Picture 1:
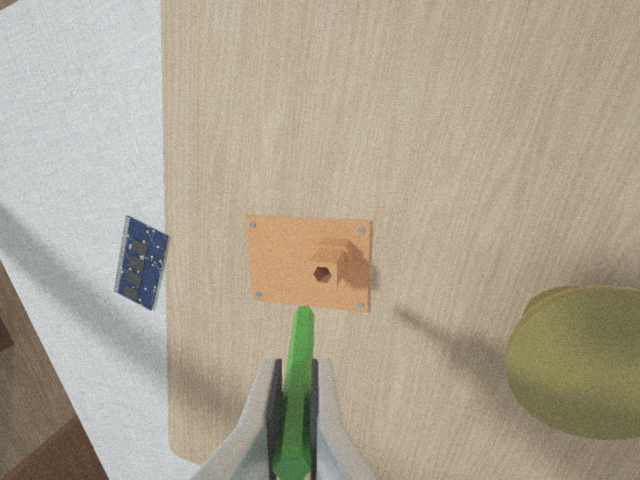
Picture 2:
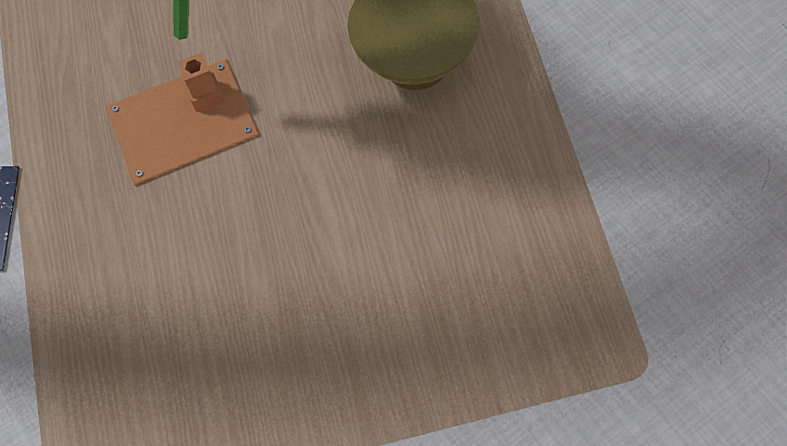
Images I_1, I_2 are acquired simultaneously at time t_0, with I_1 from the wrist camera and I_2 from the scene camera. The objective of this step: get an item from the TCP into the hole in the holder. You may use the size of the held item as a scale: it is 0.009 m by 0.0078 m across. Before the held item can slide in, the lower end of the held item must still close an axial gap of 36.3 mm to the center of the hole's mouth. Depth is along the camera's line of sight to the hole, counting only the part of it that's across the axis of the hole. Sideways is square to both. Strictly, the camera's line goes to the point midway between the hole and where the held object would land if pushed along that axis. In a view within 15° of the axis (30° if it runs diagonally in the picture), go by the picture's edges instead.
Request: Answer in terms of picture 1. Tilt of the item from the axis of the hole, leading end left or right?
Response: left
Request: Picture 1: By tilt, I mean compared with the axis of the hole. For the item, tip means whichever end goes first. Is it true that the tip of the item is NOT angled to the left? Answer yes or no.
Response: no
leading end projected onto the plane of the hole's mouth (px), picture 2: [196, 69]
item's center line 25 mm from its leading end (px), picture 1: [301, 348]
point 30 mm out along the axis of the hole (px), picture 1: [305, 301]
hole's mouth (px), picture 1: [322, 274]
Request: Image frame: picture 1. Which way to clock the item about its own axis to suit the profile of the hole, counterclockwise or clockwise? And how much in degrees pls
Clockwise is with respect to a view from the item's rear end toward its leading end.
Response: 1° counterclockwise
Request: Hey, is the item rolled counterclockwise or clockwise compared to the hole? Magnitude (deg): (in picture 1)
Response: 1° clockwise
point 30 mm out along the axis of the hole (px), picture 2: [180, 37]
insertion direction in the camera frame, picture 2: [0.06, 0.40, 0.91]
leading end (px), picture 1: [304, 313]
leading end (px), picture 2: [181, 34]
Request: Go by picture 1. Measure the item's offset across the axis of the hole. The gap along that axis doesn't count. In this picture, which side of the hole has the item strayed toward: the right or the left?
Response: It has strayed toward the right.
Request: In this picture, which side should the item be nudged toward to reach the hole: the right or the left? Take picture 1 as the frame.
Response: It should be nudged toward the left.
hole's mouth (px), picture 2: [193, 66]
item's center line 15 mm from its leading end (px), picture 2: [181, 16]
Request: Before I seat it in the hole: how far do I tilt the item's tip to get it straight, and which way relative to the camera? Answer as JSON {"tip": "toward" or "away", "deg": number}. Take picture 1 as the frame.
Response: {"tip": "toward", "deg": 9}
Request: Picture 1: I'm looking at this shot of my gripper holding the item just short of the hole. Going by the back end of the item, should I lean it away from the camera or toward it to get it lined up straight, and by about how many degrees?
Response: Away from the camera, 9°
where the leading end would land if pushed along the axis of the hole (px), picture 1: [324, 279]
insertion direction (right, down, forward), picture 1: [0.25, -0.30, 0.92]
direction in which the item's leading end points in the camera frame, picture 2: [-0.17, 0.51, 0.84]
